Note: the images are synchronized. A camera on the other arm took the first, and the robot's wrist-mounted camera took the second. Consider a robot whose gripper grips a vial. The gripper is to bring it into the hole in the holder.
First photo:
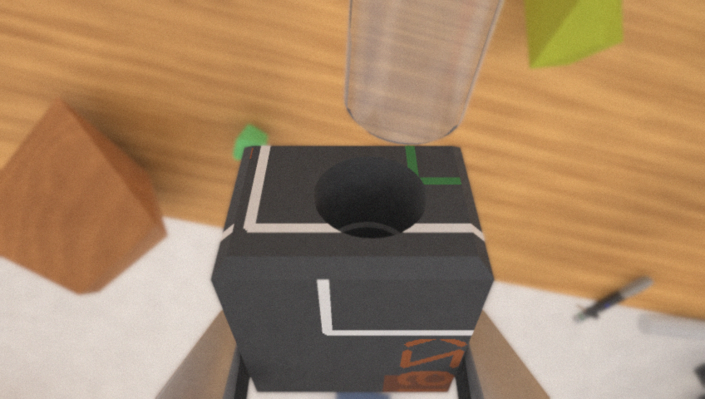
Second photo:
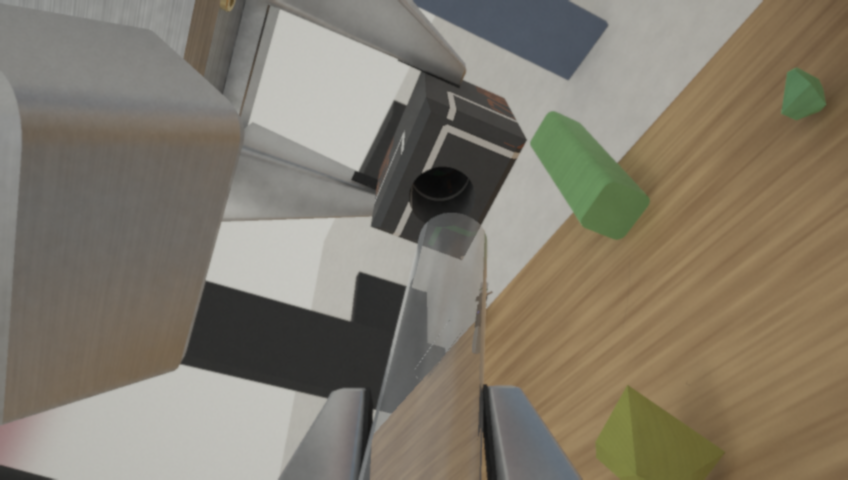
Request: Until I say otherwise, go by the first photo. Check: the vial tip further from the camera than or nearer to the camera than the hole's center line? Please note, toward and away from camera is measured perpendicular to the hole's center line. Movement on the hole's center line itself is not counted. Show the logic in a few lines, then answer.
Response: The first photo: tip at (403, 105), hole at (370, 193)
The second photo: tip at (453, 241), hole at (442, 197)
Let g be the gap along the axis, d the offset away from the first photo's camera, and s the offset to the right in the first photo
s ≈ 3.4 mm
In the first photo it looks 11.0 mm out along the axis: 0.7 g + 0.72 d - 0.03 s = 11.0
In the second photo it looks 1.6 mm across the axis (right is positive): 0.83 d - 0.56 s = 1.6
Solving: g = 11.5 mm, d = 4.2 mm
=> Further

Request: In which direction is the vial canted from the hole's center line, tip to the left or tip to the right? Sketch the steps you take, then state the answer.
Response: Tip at (403, 105)
10 mm back along its center line: (417, 31)
If it were straight, that would be at (411, 26)
The difference has a component of 6.7 px to the right
At about 9.55 px/mm, that's 6.7 / 9.55 = 0.7 mm
Its tail end leans asin(0.7 / 10) = 4° that way, so its tip points to the left
=> Left

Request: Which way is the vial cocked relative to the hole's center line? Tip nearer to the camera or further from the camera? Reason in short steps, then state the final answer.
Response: If it were straight, the vial would be seen about 56° from end-on
It's seen about 50° from end-on
Its tail end leans 56 - 50 = 6° nearer to the camera, so its tip points further from the camera
=> Further

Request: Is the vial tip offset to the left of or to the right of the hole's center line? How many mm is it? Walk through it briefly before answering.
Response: Tip at (403, 105), hole at (370, 193)
Gap along the axis ≈ 11.5 mm
Pushed straight in, it lands at (396, 174)
Its miss has a component of 24.8 px to the right
Scale that way ≈ 7.27 px/mm
Offset = 24.8 / 7.27 = 3.4 mm
=> 3.4 mm right
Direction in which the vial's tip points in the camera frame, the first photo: [-0.06, 0.60, 0.79]
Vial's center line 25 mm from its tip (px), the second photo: (443, 311)
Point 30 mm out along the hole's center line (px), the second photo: (448, 267)
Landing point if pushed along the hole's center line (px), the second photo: (450, 217)
